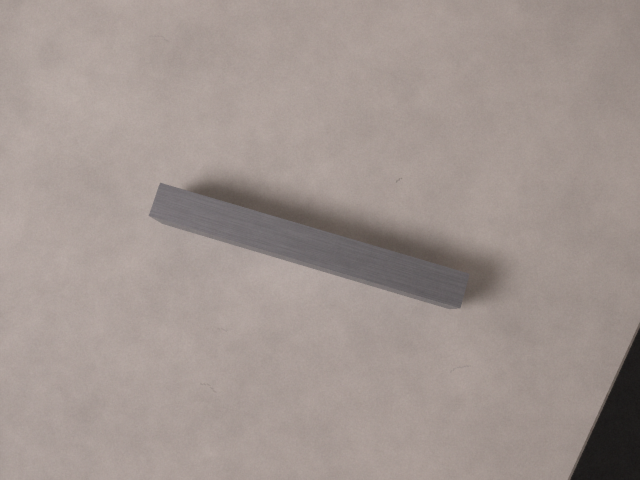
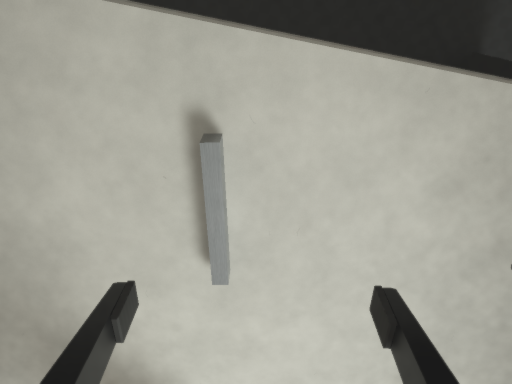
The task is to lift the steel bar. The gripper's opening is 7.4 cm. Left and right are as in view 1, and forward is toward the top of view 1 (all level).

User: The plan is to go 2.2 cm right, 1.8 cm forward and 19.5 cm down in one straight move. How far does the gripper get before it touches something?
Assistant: All the way
